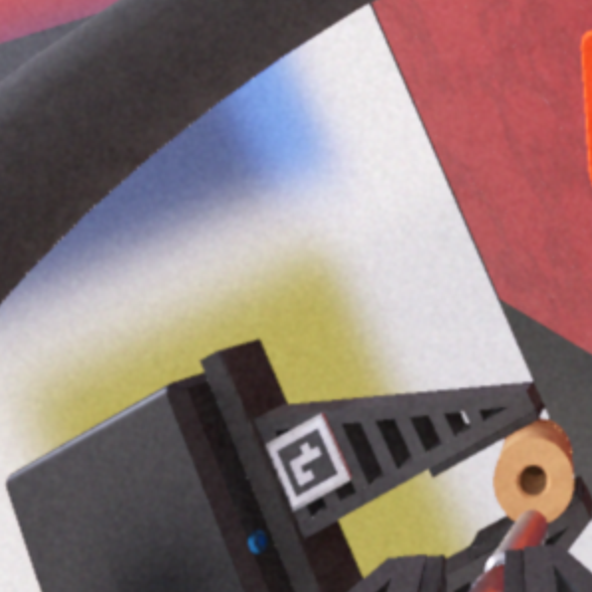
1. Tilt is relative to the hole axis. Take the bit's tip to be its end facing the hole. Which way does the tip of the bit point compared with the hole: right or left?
Right
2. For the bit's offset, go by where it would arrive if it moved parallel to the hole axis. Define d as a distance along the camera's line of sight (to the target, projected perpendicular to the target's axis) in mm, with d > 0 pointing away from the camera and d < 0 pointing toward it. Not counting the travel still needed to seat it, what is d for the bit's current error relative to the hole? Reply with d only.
-2
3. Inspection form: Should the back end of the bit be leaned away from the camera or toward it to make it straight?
The back end should be leaned 5° away from the camera.
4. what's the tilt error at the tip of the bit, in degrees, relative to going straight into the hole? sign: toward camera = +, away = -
-5°
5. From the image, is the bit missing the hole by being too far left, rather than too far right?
No
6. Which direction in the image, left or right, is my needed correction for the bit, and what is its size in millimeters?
Left, 1 mm
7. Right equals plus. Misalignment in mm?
1 mm
